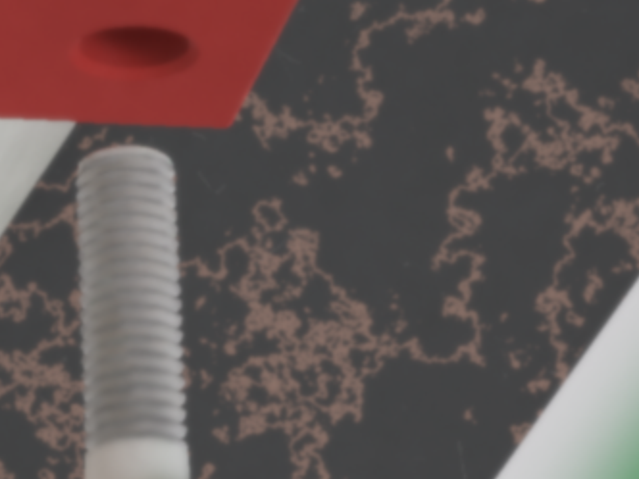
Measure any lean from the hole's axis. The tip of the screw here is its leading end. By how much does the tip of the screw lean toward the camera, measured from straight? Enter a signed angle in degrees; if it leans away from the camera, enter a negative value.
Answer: -7°
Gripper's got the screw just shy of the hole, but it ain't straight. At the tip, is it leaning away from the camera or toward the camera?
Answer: Away
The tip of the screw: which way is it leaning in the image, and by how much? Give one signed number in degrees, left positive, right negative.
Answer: 2°
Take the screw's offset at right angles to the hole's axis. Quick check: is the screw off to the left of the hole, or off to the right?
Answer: It's off to the left.
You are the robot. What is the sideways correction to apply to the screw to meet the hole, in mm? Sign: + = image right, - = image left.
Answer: +1 mm
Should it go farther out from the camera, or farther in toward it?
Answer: Farther in toward the camera, 2 mm.
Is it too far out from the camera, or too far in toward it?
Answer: Too far out from the camera, 2 mm.
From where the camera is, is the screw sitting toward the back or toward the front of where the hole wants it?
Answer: back
